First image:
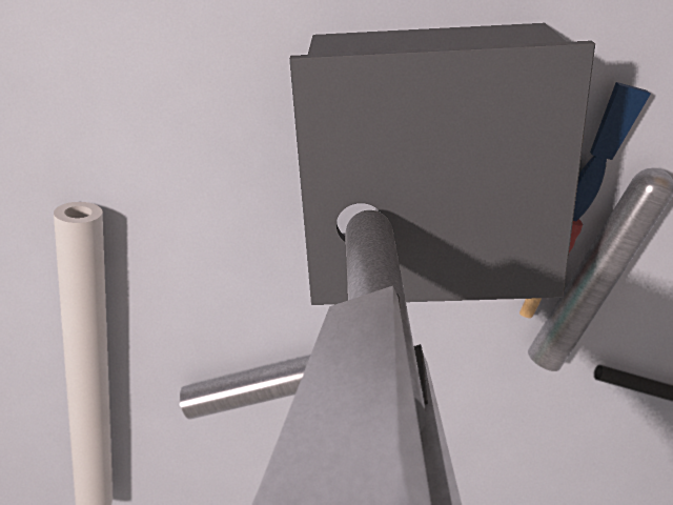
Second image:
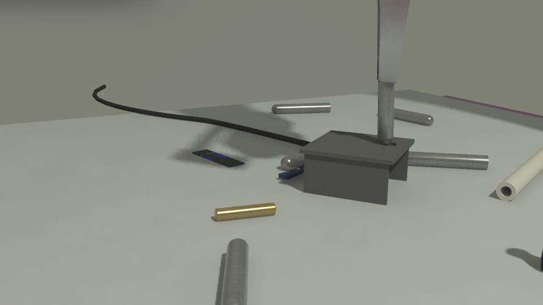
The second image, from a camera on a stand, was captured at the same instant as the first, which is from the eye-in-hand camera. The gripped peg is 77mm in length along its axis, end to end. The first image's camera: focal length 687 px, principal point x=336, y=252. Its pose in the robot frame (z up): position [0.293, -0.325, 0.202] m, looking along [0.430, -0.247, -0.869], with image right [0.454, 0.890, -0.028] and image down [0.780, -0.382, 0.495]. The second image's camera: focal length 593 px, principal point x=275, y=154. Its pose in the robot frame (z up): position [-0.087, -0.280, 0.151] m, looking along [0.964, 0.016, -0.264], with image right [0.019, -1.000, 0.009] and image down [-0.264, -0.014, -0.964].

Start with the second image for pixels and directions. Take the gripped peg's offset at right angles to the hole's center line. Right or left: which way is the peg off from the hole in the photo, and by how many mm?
Left, 2.1 mm
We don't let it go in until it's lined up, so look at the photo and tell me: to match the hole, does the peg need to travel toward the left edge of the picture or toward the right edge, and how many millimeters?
Toward the right edge, 2.1 mm
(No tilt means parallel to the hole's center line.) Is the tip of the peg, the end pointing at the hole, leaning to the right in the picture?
Yes
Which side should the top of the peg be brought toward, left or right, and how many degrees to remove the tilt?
Right, 2°
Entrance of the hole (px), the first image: x=360, y=225
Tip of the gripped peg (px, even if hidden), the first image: x=368, y=223
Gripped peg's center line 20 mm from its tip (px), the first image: x=372, y=259
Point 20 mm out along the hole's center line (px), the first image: x=361, y=262
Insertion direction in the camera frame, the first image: [0.03, -0.49, 0.87]
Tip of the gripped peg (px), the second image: x=385, y=143
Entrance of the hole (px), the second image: x=388, y=143
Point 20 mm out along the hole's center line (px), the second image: x=389, y=119
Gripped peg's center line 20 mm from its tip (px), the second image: x=385, y=118
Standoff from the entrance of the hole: 0.2 mm
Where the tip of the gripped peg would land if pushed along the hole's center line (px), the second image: x=385, y=143
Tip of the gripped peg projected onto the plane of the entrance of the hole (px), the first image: x=368, y=223
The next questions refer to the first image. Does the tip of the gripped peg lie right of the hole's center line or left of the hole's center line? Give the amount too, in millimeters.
Right, 2.0 mm
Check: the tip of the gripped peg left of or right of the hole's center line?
Right
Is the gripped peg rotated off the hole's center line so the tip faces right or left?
Left
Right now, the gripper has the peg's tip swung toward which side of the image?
Left
